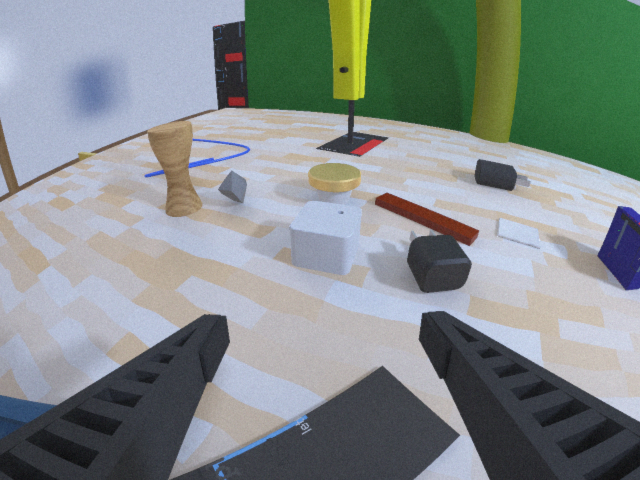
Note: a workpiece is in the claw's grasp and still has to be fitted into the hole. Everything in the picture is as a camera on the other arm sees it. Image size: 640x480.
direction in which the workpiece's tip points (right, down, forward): [0.00, 0.86, 0.52]

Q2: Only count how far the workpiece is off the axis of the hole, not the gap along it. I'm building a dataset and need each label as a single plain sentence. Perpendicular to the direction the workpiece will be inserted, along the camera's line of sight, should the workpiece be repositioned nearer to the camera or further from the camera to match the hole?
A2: It should be repositioned nearer to the camera.

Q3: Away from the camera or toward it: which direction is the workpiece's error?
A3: Away from the camera.
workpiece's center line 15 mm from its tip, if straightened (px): [351, 117]
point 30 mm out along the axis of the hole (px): [342, 163]
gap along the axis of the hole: 36 mm

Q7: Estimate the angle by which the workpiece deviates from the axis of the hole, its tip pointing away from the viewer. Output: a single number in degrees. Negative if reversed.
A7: 0
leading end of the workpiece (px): [350, 142]

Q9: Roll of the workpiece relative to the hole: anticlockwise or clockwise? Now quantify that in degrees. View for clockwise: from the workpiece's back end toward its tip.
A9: Unclear from this view: somewhere between 75 deg clockwise and 6 deg anticlockwise. A closer look or another angle would help.
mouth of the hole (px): [340, 212]

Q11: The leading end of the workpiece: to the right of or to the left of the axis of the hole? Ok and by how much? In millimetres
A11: 4 mm right
